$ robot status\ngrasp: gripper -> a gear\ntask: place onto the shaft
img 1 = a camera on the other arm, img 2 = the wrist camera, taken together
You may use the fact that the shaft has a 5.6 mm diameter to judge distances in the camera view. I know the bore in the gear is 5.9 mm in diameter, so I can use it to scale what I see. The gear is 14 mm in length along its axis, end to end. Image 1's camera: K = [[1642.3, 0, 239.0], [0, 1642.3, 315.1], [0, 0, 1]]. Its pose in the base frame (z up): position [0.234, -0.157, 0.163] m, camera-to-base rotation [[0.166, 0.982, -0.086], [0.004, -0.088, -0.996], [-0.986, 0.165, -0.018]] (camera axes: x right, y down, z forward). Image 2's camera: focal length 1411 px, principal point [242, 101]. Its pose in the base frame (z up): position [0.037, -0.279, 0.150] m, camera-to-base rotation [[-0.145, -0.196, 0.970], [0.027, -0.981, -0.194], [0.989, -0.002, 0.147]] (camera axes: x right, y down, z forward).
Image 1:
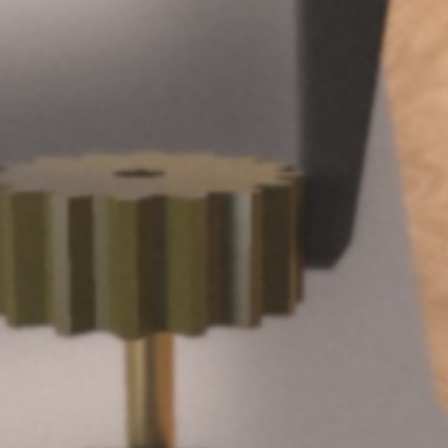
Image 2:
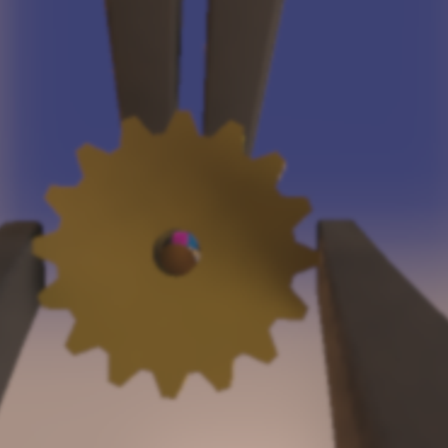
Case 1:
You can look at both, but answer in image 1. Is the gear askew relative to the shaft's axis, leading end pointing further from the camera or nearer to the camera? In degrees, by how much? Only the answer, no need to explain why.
0°
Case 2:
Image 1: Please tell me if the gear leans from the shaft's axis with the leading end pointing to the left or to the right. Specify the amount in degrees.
0°
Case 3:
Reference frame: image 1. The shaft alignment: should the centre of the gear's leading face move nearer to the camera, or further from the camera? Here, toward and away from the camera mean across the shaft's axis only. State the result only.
Further
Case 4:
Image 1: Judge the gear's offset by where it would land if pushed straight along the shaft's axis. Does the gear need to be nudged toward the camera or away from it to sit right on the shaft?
Away from it
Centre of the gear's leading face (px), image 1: [141, 301]
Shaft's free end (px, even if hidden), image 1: [148, 299]
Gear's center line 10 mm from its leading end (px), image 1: [140, 210]
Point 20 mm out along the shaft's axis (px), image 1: [146, 117]
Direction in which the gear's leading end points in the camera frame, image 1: [0.00, 0.97, 0.23]
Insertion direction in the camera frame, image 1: [0.00, 0.97, 0.23]
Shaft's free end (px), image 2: [176, 264]
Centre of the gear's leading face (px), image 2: [181, 254]
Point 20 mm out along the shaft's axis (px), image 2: [166, 263]
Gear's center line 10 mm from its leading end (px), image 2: [177, 253]
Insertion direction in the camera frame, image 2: [0.01, 0.12, 0.99]
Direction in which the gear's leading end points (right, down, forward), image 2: [0.01, 0.12, 0.99]
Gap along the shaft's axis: 0.0002 m
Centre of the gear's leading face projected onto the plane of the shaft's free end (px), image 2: [181, 254]
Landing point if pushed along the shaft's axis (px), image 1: [141, 302]
